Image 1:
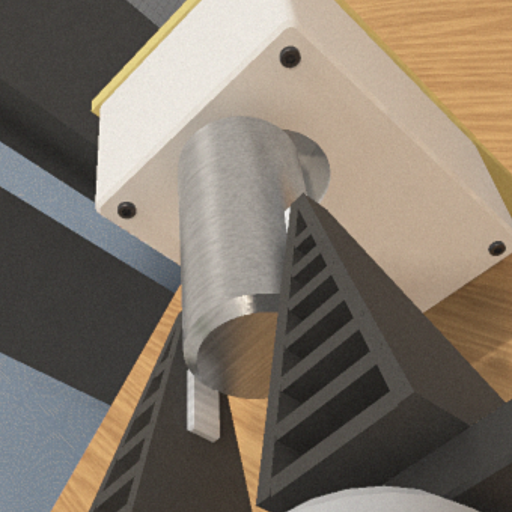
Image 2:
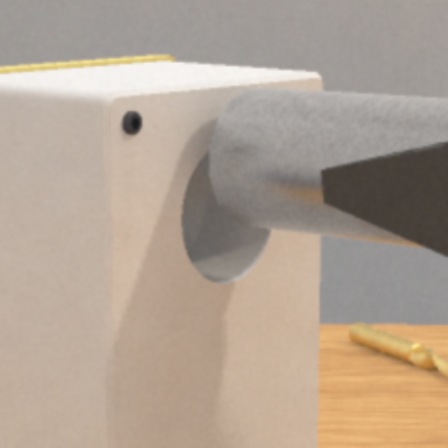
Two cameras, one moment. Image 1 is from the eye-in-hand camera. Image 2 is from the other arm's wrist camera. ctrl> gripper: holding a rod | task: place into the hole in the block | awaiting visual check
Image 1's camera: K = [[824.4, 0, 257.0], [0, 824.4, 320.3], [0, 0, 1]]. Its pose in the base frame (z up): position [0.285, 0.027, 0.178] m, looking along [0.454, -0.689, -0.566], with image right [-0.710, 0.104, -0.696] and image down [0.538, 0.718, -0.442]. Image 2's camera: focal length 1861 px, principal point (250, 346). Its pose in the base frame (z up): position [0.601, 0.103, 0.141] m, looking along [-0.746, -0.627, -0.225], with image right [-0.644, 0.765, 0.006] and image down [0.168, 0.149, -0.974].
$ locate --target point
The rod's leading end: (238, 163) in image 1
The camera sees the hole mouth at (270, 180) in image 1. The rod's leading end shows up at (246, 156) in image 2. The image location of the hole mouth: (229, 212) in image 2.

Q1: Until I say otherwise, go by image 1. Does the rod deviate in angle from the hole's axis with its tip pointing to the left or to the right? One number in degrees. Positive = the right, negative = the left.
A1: 0.9
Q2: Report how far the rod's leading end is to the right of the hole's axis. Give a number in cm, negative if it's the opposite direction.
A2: -0.61
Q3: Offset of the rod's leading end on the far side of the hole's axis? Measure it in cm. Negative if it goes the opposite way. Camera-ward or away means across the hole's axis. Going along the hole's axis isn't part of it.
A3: -0.86
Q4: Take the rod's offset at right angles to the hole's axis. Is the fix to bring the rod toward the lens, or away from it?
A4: Away from the lens, 8.6 mm.
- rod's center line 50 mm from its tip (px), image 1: (259, 343)
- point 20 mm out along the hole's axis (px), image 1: (282, 241)
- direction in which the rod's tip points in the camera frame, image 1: [-0.09, -0.71, 0.69]
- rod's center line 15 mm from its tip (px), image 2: (312, 162)
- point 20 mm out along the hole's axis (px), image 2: (315, 224)
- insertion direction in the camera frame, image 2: [-0.76, -0.15, 0.63]
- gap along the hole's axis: 0.39 cm
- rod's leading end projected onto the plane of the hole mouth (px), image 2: (230, 154)
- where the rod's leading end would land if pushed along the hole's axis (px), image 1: (236, 152)
